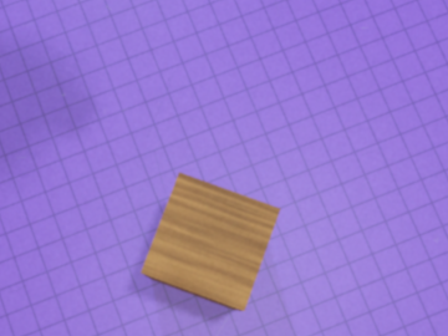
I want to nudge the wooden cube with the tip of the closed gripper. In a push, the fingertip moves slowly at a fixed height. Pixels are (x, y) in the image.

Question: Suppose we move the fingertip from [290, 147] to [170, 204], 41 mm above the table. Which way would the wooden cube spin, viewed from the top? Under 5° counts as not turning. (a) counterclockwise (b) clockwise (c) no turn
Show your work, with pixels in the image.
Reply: In the image, it goes mostly left.
The center of mass is at [209, 247]. Projected to the push's height, it's at [210, 242].
The push's line passes above the center of mass.
Pushing left, above the center of mass, turns it counterclockwise.
Answer: a
